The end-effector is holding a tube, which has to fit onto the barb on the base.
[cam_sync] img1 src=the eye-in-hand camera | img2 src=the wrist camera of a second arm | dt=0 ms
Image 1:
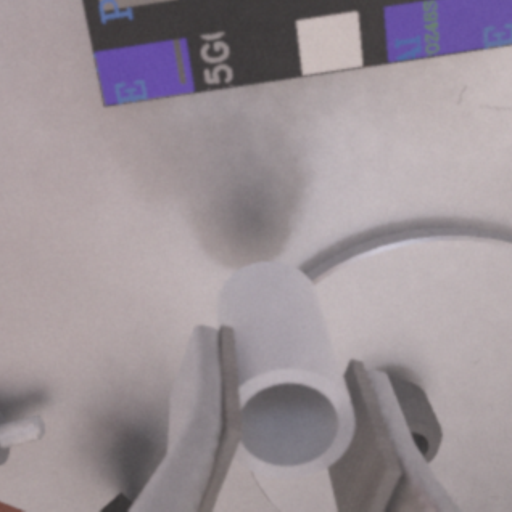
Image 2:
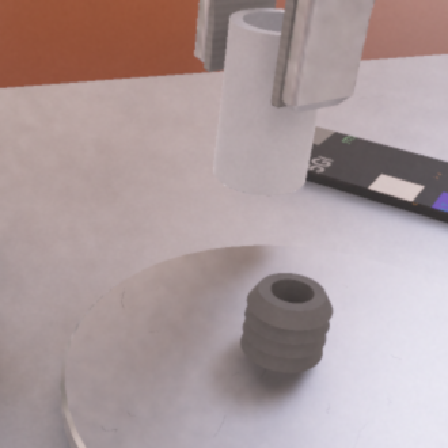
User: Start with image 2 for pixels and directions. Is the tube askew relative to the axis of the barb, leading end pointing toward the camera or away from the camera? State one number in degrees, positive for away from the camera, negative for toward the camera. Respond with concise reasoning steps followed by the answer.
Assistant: If it were straight, the tube would be seen about 66° from end-on
It's seen about 66° from end-on
Its back end leans 66 - 66 = 0°
=> 0

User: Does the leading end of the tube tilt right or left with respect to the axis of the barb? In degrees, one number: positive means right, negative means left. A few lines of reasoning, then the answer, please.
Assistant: Leading end at (258, 175)
30 mm back along its center line: (278, 42)
If it were straight, that would be at (278, 42)
The difference has a component of 0.0 px left
At about 4.85 px/mm, that's 0.0 / 4.85 = 0.0 mm
Its back end leans asin(0.0 / 30) = 0° that way
=> 0

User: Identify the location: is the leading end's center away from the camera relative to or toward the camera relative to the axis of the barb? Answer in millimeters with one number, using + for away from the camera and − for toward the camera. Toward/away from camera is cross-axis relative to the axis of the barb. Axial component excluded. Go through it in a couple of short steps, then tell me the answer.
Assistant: Image 2: leading end at (258, 175), barb at (292, 291)
Image 1: leading end at (267, 307), barb at (410, 447)
Let g be the gap along the axis, d the offset away from image 2's camera, and s the offset to the right in image 2
s ≈ -10.5 mm
In image 2 it looks 24.8 mm out along the axis: 0.84 g + 0.54 d + 0.02 s = 24.8
In image 1 it looks -31.9 mm out along the axis: 0.7 g - 0.71 d - 0.1 s = -31.9
Solving: g = 0.0 mm, d = 46.4 mm
=> 46.4
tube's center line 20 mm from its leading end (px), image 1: (278, 369)
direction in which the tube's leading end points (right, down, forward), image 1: [0.01, -0.30, 0.96]
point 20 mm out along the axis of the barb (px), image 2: (312, 189)
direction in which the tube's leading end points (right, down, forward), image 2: [-0.05, 0.81, 0.59]
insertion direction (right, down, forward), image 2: [-0.05, 0.81, 0.59]
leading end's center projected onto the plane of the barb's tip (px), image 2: (258, 176)
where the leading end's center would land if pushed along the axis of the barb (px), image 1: (267, 306)
